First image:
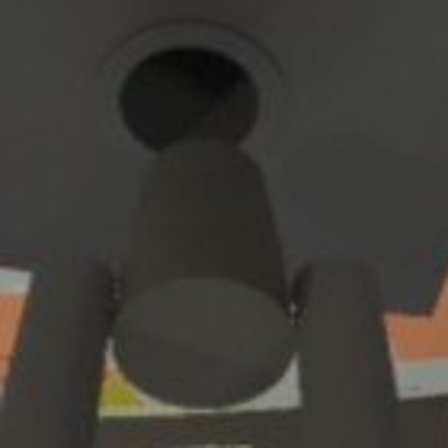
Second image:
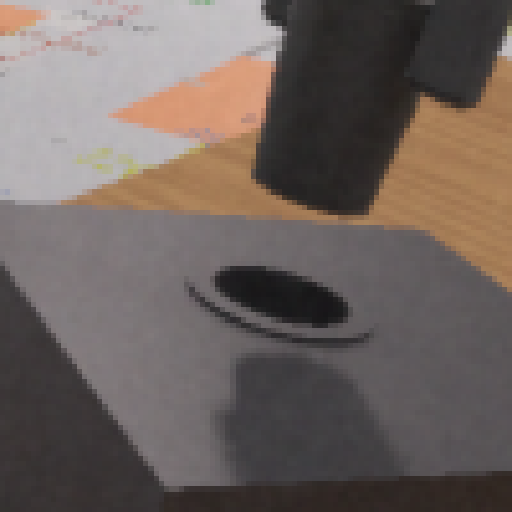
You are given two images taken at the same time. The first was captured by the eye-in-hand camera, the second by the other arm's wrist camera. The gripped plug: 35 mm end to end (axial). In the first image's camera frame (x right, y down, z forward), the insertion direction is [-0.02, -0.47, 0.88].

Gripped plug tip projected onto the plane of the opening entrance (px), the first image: (205, 117)
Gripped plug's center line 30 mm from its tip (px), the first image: (202, 323)
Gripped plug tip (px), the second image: (309, 193)
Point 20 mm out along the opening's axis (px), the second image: (313, 181)
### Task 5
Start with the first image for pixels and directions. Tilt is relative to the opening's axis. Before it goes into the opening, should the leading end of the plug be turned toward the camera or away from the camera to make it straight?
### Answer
toward
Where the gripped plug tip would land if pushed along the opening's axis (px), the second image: (279, 302)
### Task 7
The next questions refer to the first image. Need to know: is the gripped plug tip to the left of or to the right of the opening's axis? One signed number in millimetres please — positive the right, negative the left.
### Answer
2.7
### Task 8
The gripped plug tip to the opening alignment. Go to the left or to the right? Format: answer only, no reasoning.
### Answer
Left
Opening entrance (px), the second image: (282, 295)
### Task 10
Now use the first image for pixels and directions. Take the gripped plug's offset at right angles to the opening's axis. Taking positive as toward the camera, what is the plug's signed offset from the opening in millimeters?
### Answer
-2.5 mm
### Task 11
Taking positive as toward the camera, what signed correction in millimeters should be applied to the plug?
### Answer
+2.5 mm
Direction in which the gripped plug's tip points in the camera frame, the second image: [-0.29, 0.90, 0.34]
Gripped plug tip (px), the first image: (203, 191)
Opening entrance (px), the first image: (189, 104)
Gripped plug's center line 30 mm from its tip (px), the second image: (370, 12)
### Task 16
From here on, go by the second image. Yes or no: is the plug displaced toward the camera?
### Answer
Yes
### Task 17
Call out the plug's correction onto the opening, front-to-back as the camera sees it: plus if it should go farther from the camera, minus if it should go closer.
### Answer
+3.7 mm
